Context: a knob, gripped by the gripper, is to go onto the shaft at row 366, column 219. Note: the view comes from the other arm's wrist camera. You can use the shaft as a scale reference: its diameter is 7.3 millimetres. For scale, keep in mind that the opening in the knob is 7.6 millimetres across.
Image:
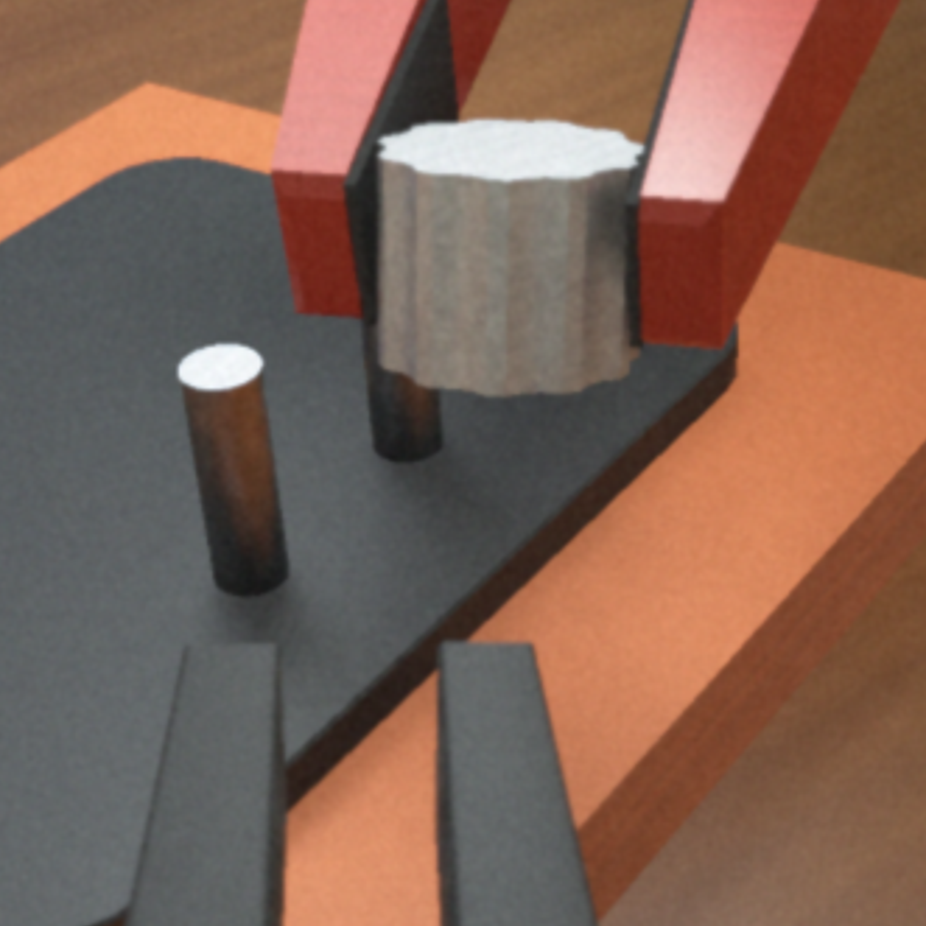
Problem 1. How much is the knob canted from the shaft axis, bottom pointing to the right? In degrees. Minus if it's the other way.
-5
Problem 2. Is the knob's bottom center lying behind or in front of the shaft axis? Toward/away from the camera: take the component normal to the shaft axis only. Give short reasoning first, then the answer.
Bottom at (507, 354), shaft at (219, 366)
Gap along the axis ≈ 3.1 mm
Pushed straight on, it lands at (509, 386)
Its miss has a component of 48.5 px toward the viewer
Scale that way ≈ 6.08 px/mm
Offset = 48.5 / 6.08 = 8.0 mm
=> In front
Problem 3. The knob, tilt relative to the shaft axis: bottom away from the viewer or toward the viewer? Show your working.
Bottom at (507, 354)
10 mm back along its center line: (509, 236)
If it were straight, that would be at (501, 247)
The difference has a component of 13.2 px away from the viewer
At about 5.94 px/mm, that's 13.2 / 5.94 = 2.2 mm
Its rear end leans asin(2.2 / 10) = 13° that way, so its bottom points toward the viewer
=> Toward
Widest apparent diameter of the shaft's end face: 83 px
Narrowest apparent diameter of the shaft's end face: 42 px
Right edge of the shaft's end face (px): (261, 362)
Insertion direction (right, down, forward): [0.06, 0.77, 0.63]
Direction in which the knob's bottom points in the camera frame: [-0.01, 0.90, 0.44]
